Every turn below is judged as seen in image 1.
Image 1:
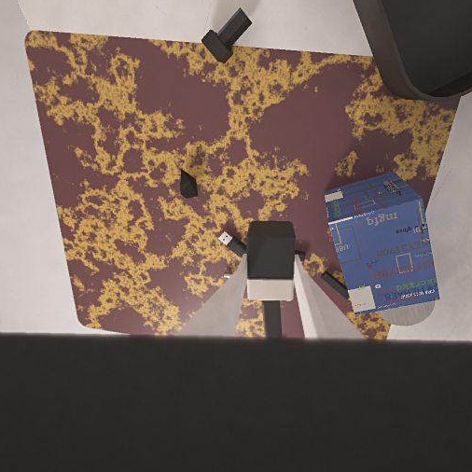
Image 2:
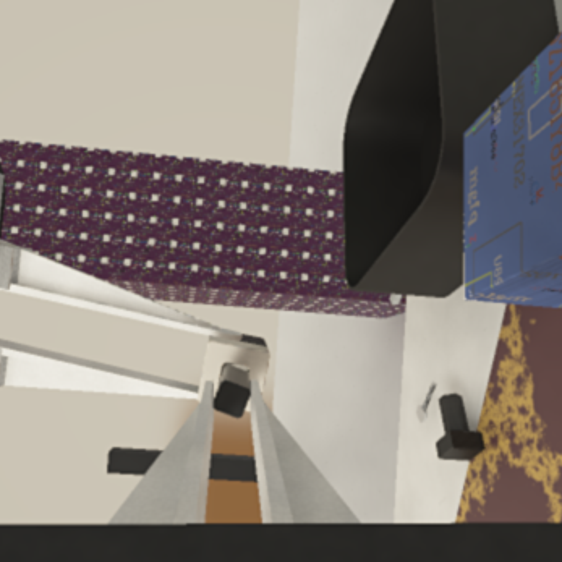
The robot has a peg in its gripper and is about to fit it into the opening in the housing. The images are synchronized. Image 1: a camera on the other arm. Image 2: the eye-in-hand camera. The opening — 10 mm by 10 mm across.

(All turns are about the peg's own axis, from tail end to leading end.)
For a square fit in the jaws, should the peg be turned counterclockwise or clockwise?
clockwise
